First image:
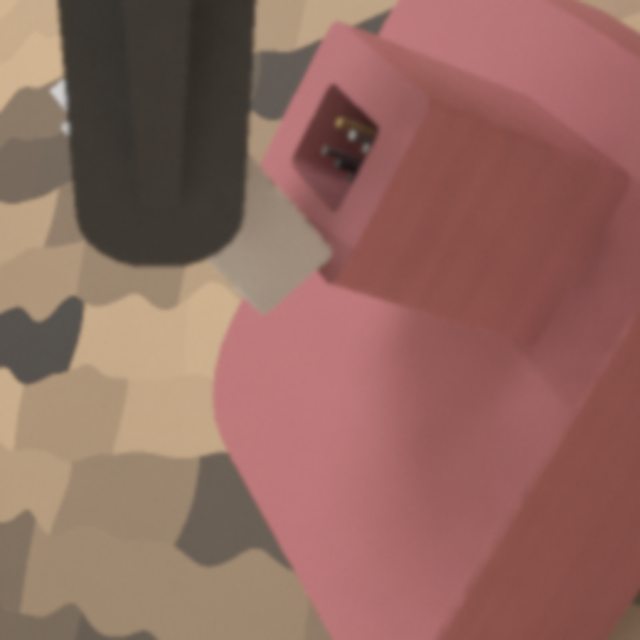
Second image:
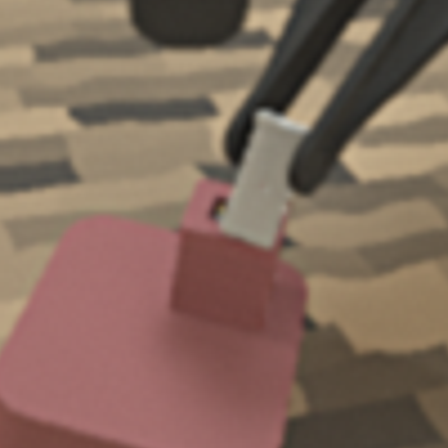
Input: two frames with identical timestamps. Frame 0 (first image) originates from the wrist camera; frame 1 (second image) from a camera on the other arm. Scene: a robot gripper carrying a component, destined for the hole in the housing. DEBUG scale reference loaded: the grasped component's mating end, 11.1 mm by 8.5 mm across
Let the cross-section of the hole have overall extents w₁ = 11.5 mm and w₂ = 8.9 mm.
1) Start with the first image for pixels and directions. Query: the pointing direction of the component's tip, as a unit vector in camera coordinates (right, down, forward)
[0.55, 0.58, 0.60]
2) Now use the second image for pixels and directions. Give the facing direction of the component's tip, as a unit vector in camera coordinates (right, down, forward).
[-0.34, 0.94, 0.03]
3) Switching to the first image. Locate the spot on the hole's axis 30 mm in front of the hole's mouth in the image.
[37, 42]
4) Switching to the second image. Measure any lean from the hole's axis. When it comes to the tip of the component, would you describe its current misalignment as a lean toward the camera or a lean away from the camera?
Toward
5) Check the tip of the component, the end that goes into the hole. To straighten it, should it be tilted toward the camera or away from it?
Away from it
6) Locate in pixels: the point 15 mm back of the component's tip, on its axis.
[271, 167]
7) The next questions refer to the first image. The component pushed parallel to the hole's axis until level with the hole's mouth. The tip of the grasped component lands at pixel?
[295, 261]
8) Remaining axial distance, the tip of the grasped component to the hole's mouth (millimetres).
2.6 mm
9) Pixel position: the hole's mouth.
[333, 146]
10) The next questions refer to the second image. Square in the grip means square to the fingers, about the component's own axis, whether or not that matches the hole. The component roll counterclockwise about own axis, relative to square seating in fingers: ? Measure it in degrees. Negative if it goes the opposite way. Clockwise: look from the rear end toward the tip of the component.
+27
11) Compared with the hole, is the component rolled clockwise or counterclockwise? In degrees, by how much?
counterclockwise, 1°
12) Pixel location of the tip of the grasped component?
[245, 236]
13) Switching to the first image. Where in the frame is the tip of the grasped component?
[272, 254]
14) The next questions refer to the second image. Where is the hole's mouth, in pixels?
[237, 212]
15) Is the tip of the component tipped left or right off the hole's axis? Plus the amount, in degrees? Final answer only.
left, 10°
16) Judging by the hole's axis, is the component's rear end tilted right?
yes
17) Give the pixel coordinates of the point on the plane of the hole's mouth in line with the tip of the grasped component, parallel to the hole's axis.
[243, 245]
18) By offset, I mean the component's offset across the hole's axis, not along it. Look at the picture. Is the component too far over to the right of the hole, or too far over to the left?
right
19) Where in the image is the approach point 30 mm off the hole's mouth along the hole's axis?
[259, 93]
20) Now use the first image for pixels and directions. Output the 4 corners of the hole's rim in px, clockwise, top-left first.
[331, 80], [382, 128], [335, 217], [288, 162]
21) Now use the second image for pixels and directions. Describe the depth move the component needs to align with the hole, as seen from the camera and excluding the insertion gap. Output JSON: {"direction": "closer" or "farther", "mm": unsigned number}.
{"direction": "farther", "mm": 10.6}
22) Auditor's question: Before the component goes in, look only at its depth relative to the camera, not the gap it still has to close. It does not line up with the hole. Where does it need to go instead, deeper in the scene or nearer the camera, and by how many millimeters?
Deeper in the scene, 10.6 mm
